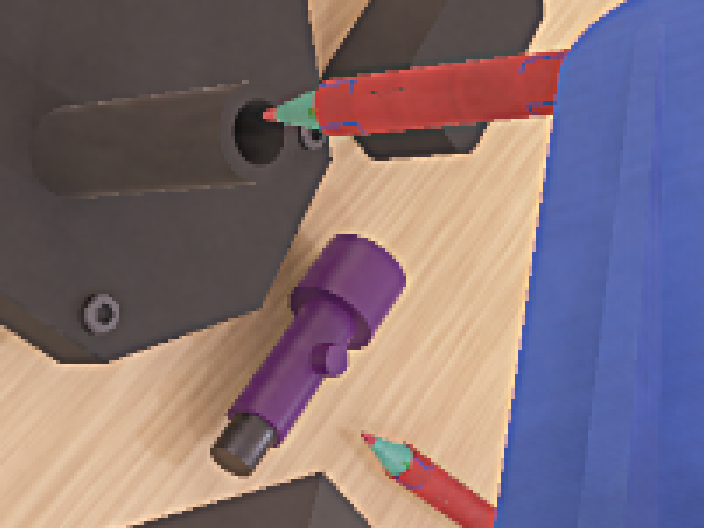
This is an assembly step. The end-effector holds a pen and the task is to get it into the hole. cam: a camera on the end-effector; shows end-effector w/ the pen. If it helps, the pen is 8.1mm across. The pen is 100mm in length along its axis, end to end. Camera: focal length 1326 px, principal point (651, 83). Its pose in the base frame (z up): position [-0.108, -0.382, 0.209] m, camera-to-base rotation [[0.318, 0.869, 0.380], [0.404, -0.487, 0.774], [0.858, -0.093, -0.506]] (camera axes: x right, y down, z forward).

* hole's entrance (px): (259, 132)
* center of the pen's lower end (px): (264, 116)
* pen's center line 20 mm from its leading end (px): (367, 104)
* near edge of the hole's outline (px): (233, 135)
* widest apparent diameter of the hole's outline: 67 px
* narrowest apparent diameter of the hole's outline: 51 px
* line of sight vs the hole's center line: 43°
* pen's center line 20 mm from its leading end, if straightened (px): (367, 104)
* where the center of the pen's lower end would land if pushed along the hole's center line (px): (240, 118)

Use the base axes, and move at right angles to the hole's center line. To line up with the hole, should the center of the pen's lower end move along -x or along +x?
+x

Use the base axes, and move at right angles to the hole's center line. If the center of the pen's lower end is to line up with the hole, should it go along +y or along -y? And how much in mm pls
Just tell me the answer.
1.9 mm +y

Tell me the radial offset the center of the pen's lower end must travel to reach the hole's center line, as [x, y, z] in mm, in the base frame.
[3.5, 1.9, 0.0]

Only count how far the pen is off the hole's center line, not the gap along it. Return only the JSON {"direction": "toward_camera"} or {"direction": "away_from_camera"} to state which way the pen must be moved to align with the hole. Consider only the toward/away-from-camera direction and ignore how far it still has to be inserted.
{"direction": "away_from_camera"}

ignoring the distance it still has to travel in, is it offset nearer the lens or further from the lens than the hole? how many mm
nearer the lens, 3.3 mm

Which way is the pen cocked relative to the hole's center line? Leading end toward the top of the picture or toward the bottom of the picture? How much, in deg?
0°

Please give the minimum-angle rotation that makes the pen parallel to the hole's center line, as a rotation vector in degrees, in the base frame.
[0, 0, 0]

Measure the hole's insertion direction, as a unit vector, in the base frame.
[0.00, 0.00, -1.00]
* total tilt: 0°
